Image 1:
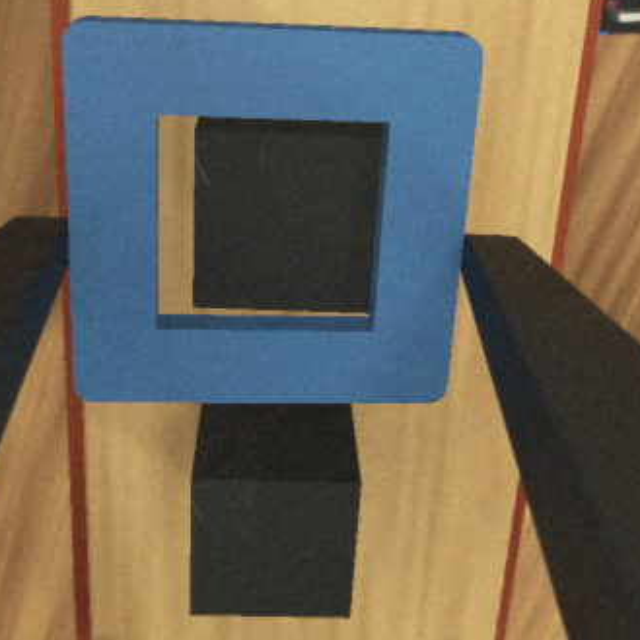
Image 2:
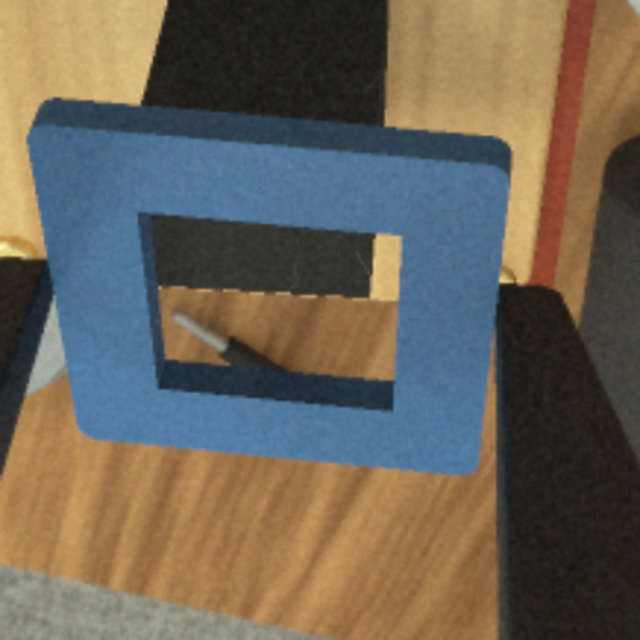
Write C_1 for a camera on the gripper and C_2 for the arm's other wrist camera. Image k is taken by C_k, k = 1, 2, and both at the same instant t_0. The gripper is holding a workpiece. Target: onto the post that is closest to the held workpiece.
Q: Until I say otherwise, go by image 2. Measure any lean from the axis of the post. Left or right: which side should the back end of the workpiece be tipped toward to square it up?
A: Right

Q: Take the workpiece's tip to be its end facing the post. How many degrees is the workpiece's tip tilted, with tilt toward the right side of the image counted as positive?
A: 3°

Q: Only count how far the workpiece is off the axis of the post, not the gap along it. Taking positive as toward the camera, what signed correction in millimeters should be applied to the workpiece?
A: +3.4 mm

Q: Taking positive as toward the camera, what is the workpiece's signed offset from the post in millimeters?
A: -3.4 mm

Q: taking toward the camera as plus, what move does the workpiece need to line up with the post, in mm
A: +3.4 mm

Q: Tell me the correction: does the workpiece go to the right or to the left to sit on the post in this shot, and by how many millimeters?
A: To the left, 3.1 millimeters
